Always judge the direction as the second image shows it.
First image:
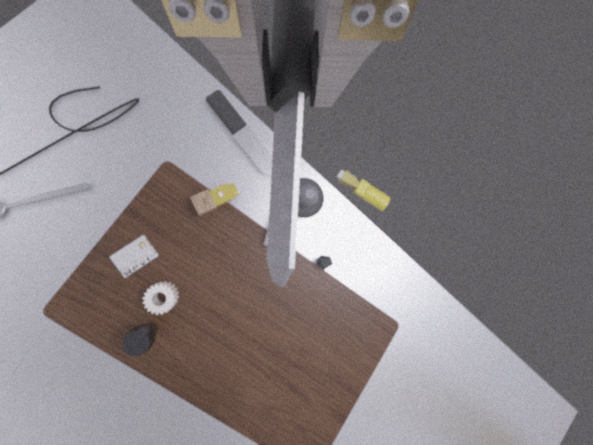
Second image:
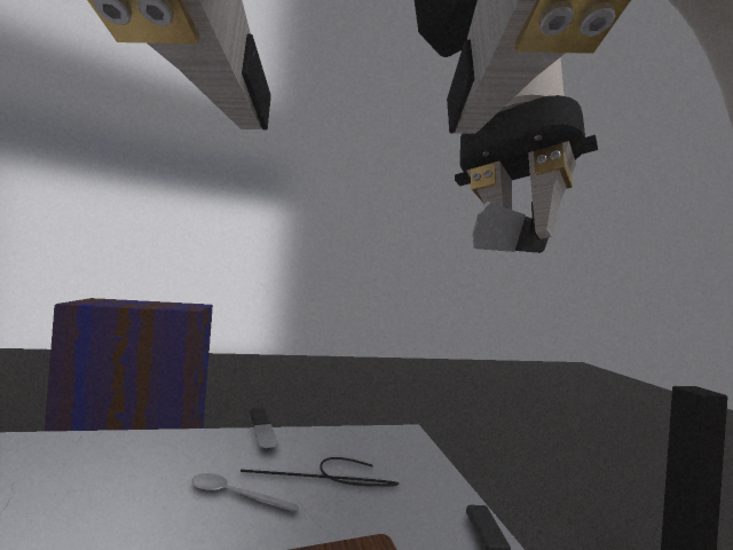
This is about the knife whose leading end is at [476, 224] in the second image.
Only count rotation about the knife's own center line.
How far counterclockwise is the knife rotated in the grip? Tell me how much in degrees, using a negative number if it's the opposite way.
-23
